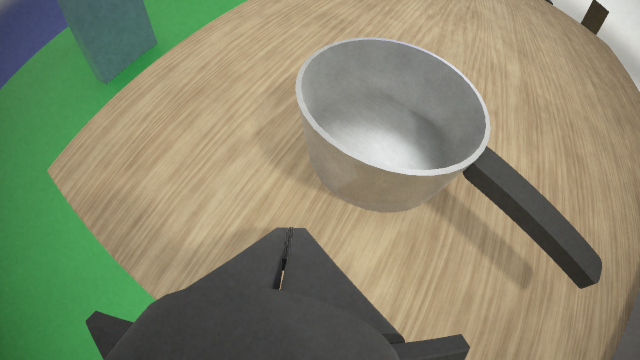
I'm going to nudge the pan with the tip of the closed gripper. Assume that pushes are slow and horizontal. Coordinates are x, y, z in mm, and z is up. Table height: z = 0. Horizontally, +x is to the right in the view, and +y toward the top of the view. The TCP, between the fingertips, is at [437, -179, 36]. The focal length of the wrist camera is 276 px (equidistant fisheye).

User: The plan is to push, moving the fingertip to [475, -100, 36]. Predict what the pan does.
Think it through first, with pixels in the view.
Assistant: The push goes from [291, 232] to [353, 122].
In the view, it goes mostly up.
The center of mass is at [395, 133]. Projected to the push's height, it's at [399, 123].
The push's line passes left of the center of mass.
Pushing up, left of the center of mass, turns it clockwise.
Answer: It slides, and turns clockwise by about 15° (seen from above).

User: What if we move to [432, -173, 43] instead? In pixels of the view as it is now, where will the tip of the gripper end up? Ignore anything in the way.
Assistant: [281, 216]

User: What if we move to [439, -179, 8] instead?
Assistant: [297, 247]
